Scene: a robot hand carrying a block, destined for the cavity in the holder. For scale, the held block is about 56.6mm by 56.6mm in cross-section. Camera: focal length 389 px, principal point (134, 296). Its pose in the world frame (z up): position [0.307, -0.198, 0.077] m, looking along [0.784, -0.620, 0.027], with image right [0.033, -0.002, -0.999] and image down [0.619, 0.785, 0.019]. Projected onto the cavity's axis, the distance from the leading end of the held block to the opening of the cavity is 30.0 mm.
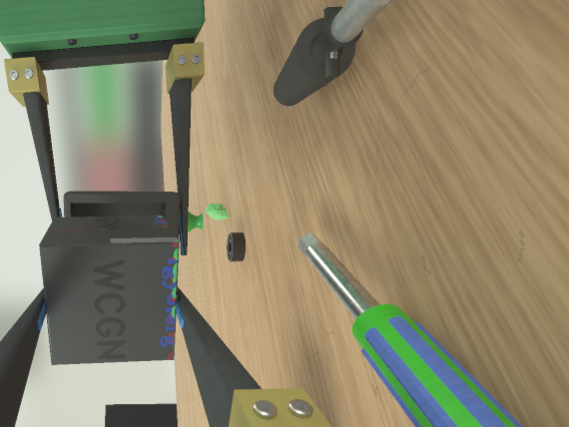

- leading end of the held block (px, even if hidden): (110, 266)
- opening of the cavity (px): (118, 250)
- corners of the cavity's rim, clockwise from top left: (70, 202), (165, 203), (163, 294), (73, 295)
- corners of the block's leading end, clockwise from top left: (56, 218), (159, 216), (157, 309), (64, 312)
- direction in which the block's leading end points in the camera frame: [-0.07, -0.39, 0.92]
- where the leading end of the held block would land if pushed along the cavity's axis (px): (110, 257)
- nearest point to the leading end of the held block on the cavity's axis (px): (119, 258)
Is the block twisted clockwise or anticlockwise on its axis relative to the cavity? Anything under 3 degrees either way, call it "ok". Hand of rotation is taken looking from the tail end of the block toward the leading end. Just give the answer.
ok
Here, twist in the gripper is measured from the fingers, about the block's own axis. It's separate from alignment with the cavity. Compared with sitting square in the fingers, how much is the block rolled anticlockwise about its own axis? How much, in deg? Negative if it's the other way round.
1
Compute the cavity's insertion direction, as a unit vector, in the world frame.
[0.59, -0.80, 0.07]
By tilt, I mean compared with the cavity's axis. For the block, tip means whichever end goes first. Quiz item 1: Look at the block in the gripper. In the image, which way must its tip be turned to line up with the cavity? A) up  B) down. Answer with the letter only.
B
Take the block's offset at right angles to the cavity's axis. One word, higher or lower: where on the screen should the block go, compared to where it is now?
higher
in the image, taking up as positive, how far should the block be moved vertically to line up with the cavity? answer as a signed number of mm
+4.5 mm
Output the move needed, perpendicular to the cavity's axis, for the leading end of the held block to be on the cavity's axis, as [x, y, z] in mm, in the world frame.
[-3.3, -2.9, -5.1]
